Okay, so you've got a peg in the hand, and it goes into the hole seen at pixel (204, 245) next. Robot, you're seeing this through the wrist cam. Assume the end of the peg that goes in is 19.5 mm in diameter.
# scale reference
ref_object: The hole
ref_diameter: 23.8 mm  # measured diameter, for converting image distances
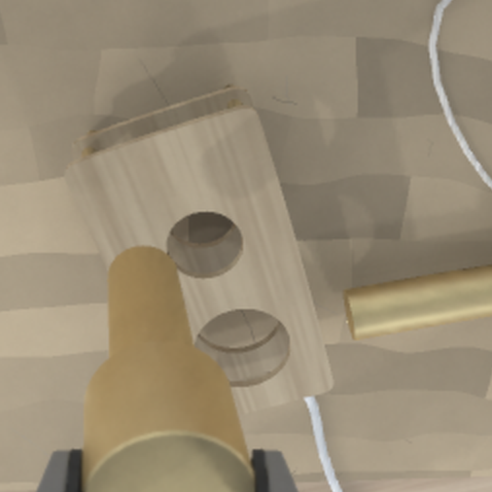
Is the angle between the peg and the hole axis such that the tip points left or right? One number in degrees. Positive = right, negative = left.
-3.9
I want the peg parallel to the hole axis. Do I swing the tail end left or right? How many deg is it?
Left, 3.9 degrees
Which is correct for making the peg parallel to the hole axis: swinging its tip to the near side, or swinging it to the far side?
Near side
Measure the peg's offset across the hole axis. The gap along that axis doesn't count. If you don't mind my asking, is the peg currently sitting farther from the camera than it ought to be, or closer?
closer
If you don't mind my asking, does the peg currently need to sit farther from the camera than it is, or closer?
farther
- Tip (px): (142, 278)
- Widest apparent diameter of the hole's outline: 77 px
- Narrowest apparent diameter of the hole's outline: 67 px
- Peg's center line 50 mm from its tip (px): (154, 371)
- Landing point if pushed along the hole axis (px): (143, 234)
